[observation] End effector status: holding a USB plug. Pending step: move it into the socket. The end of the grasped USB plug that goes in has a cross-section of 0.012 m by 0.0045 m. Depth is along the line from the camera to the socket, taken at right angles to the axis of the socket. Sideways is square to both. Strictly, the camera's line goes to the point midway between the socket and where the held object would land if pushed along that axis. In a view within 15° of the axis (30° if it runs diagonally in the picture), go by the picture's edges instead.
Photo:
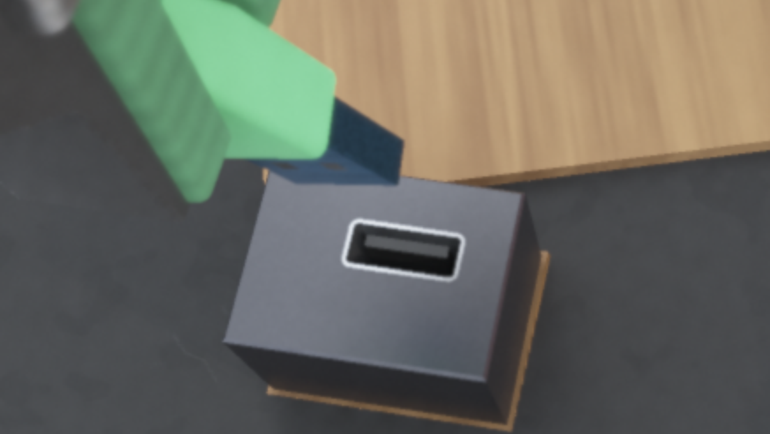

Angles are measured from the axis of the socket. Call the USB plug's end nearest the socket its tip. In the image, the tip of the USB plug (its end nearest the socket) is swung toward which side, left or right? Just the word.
right

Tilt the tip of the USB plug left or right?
Left

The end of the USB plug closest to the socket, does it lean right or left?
It leans right.

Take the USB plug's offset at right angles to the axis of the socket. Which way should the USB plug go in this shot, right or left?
It should go right.

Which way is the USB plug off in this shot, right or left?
It's off to the left.

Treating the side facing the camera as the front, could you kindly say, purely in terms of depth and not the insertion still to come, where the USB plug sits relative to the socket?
In front of it
